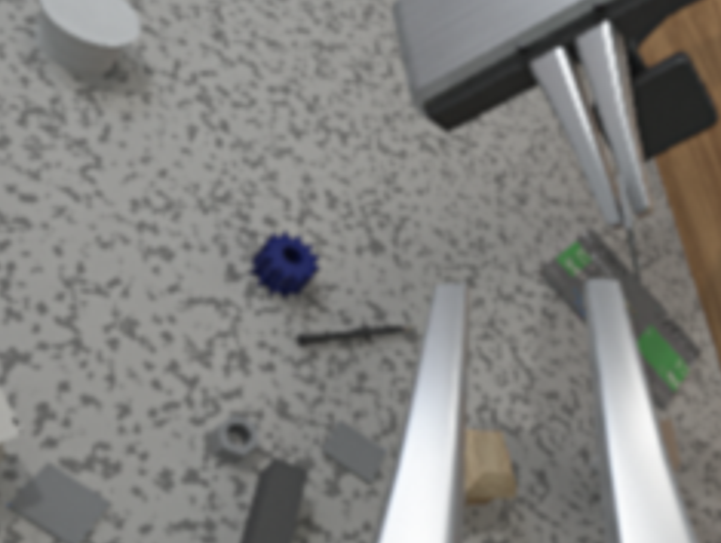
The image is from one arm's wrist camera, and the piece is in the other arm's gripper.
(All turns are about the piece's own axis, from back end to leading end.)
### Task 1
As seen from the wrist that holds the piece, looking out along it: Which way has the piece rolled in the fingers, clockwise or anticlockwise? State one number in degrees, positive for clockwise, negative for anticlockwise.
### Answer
-19
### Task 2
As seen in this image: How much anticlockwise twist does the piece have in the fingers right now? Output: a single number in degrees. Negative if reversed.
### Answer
-19
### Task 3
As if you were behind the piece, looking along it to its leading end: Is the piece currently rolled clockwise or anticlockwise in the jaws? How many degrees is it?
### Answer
Anticlockwise, 19 degrees
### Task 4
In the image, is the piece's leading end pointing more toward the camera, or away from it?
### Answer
Toward
